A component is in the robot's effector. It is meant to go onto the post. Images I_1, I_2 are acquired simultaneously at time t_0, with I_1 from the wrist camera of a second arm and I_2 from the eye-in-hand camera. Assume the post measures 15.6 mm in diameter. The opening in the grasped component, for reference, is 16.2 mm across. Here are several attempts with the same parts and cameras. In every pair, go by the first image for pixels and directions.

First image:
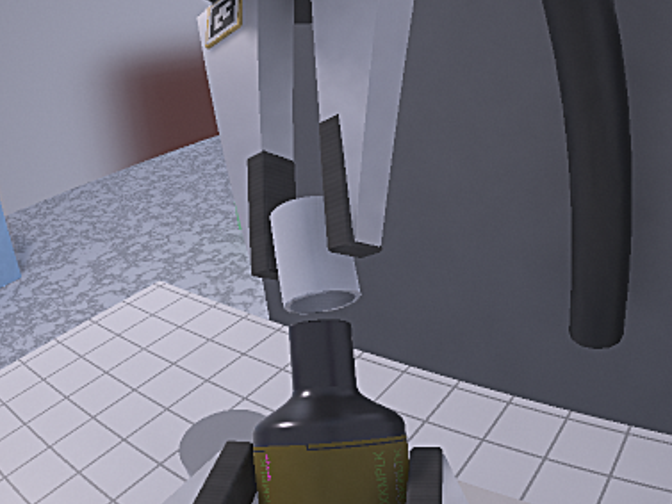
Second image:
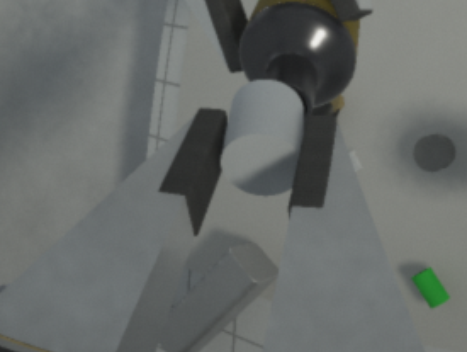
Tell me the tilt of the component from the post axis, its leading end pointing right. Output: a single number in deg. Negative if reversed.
6
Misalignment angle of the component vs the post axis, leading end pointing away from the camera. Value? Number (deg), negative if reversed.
-4
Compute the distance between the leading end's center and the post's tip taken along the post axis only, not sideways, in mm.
5 mm

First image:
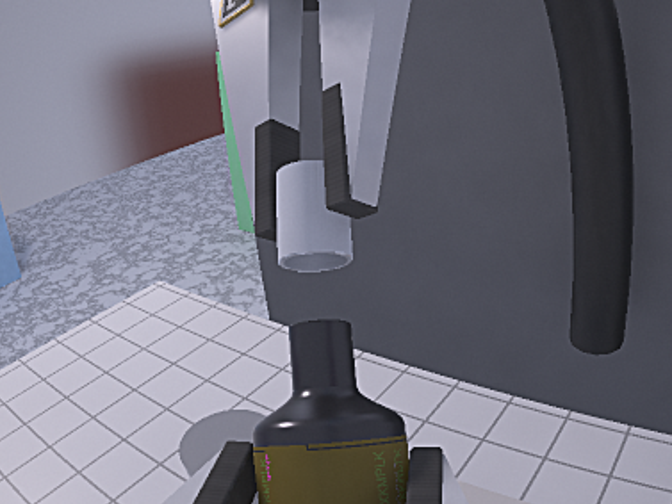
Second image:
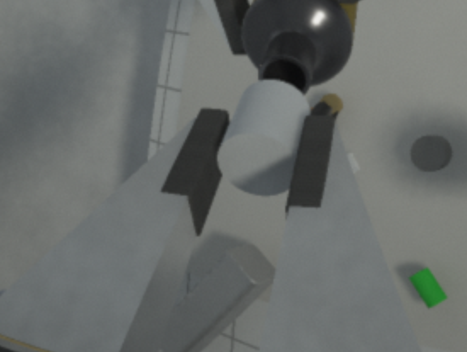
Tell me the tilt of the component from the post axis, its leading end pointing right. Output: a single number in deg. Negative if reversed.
0
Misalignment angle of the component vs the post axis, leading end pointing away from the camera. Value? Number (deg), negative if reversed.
0
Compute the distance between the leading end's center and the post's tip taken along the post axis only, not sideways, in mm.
16 mm

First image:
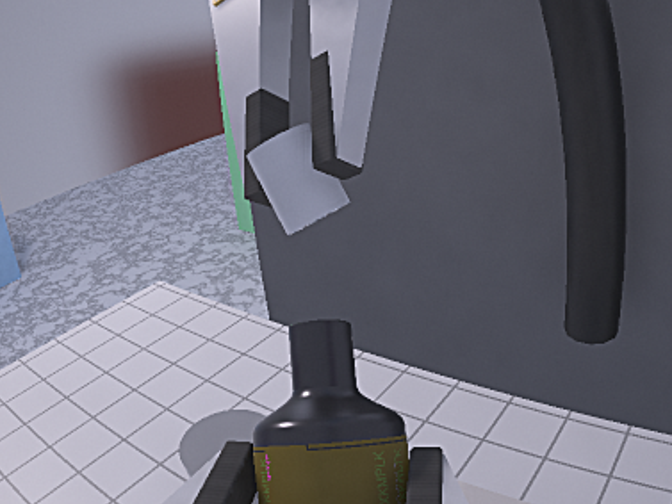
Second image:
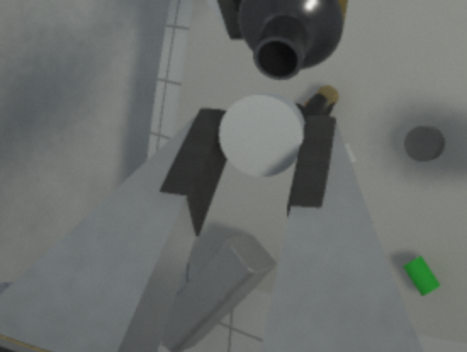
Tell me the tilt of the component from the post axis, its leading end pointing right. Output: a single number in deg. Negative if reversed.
25
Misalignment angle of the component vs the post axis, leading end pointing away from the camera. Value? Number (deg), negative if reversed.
20
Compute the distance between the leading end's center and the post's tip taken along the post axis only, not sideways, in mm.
30 mm

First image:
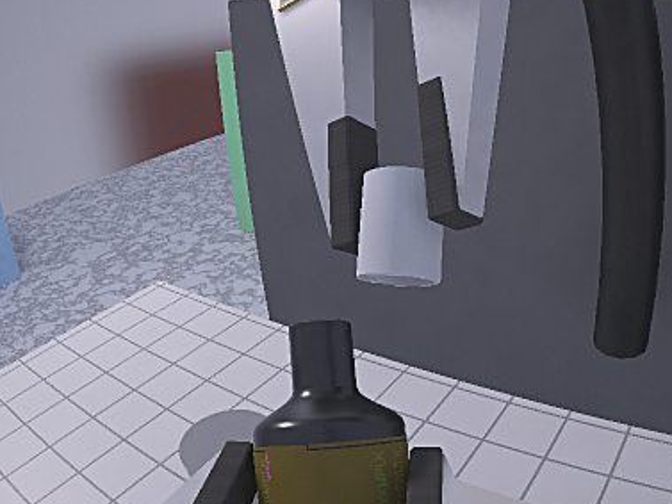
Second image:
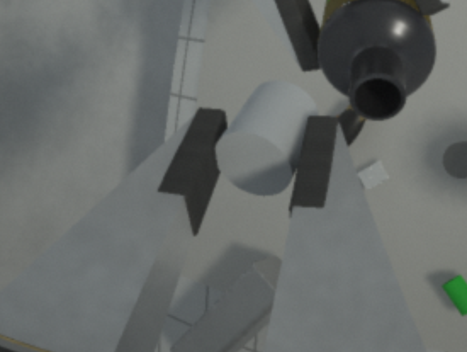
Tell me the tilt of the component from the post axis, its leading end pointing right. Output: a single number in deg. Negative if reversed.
-8
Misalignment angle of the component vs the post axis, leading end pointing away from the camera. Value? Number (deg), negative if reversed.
7
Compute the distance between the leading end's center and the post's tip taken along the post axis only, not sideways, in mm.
6 mm

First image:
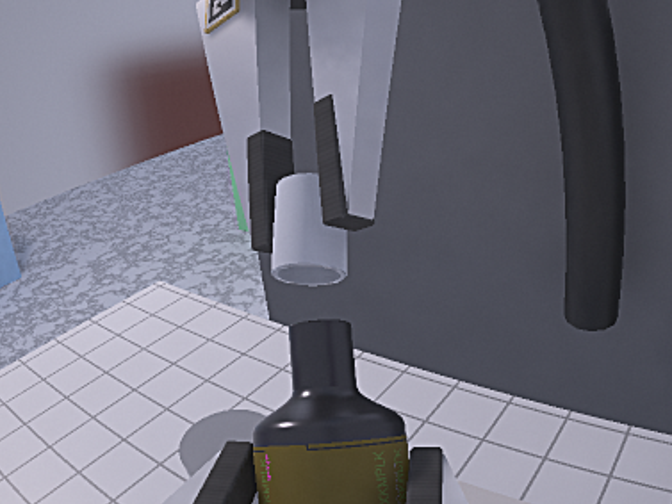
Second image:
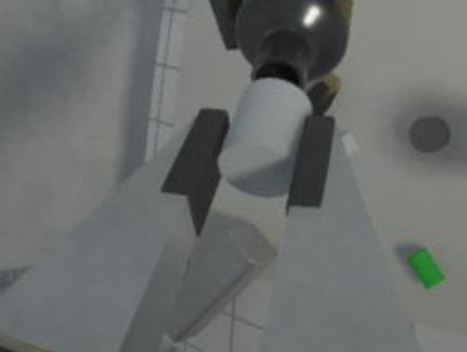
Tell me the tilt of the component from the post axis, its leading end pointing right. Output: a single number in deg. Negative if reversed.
-5
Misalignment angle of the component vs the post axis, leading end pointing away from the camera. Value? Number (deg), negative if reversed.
-2
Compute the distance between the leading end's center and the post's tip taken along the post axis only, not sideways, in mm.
13 mm

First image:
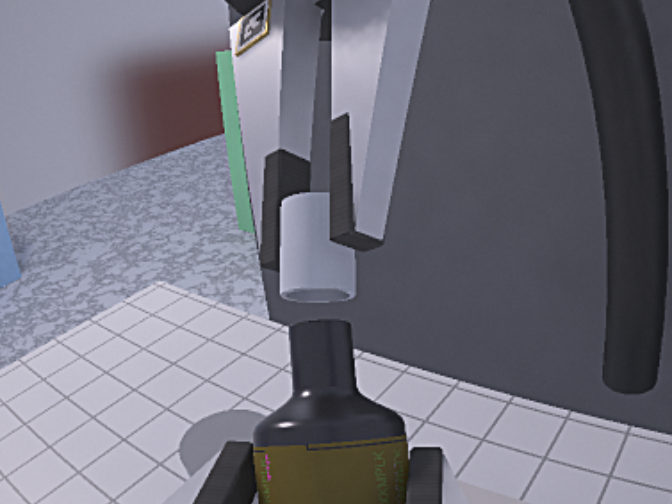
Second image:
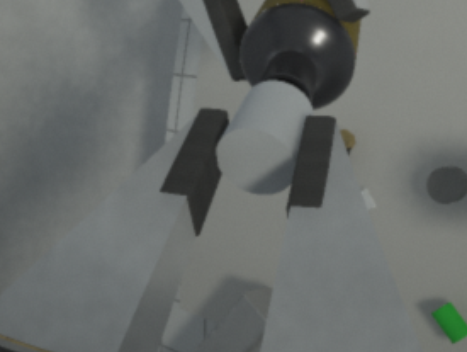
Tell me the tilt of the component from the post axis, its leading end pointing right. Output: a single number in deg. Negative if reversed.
-3
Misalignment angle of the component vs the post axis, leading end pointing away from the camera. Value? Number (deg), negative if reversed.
2
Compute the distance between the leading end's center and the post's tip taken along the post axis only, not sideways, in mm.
7 mm
